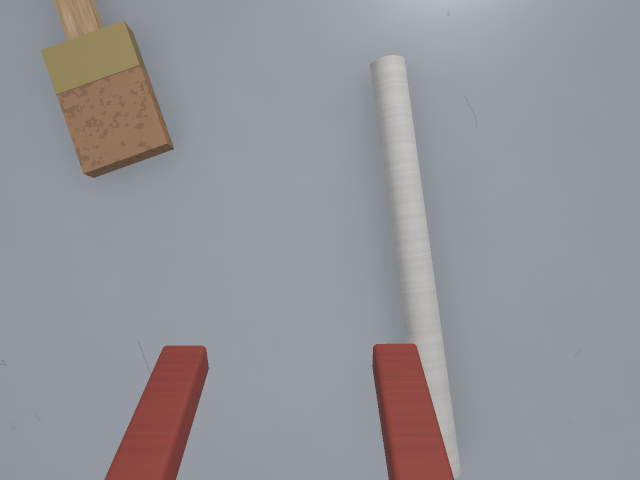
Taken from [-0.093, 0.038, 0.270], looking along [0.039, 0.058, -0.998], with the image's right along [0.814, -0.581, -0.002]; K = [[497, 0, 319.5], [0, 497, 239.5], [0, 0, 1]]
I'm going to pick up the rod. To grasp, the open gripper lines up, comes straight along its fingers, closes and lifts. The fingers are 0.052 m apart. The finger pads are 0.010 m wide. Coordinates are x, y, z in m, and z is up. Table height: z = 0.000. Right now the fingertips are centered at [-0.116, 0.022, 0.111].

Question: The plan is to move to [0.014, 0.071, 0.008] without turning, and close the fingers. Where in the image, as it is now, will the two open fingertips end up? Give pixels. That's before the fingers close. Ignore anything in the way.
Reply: [398, 109] and [494, 108]

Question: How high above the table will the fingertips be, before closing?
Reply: 0.008 m

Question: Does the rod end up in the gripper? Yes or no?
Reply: No
